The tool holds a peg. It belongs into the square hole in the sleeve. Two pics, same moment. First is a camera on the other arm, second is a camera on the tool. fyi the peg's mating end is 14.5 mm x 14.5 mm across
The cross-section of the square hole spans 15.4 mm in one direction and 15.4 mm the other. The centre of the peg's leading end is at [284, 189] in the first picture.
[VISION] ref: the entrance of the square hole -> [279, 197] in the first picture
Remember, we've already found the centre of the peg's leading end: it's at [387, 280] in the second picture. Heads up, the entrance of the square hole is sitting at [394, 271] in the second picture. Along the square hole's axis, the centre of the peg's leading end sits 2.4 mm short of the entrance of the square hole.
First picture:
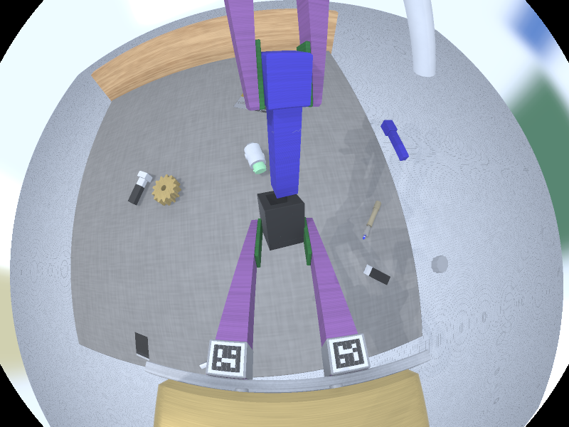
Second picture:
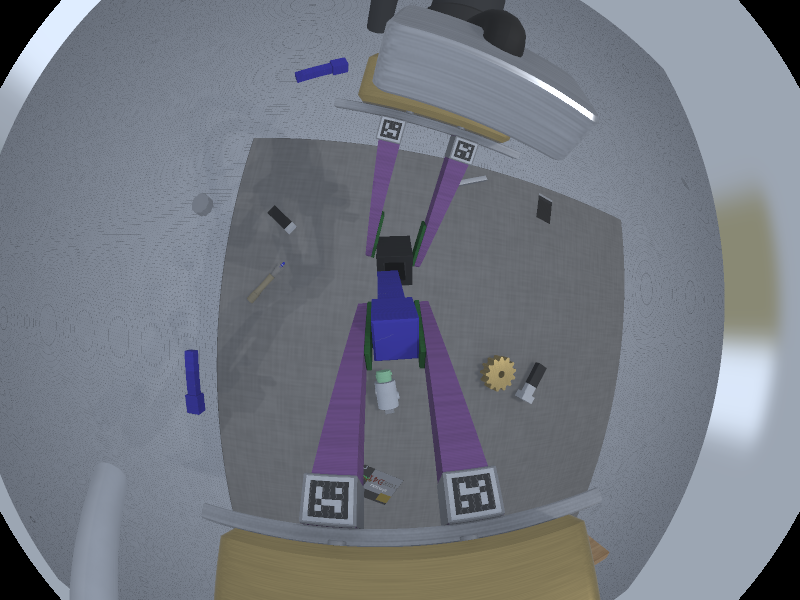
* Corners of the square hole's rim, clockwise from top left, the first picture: [265, 195], [286, 191], [294, 200], [270, 205]
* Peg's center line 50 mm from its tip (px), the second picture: [391, 308]
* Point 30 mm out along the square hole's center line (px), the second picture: [396, 298]
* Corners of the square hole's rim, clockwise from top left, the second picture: [383, 262], [405, 262], [405, 280], [384, 280]
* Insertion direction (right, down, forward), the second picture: [-0.04, -0.63, 0.77]
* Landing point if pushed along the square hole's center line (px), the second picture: [387, 278]
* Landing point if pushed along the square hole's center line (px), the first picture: [284, 192]
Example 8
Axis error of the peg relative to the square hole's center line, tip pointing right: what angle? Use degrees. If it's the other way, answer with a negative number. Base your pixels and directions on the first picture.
-2
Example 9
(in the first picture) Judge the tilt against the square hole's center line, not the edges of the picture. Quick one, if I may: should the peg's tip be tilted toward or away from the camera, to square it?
Toward
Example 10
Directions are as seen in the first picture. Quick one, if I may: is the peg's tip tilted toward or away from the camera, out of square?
Away
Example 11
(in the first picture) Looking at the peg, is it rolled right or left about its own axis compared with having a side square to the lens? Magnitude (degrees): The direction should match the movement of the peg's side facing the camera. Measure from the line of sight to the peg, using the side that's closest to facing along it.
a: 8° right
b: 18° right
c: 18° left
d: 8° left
b
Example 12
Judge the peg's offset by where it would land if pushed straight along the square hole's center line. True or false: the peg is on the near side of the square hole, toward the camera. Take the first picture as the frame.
False
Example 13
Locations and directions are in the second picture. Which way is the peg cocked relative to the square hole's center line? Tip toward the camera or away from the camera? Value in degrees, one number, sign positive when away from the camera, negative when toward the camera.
18
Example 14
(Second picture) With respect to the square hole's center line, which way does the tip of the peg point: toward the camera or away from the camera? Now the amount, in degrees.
Away, 18°
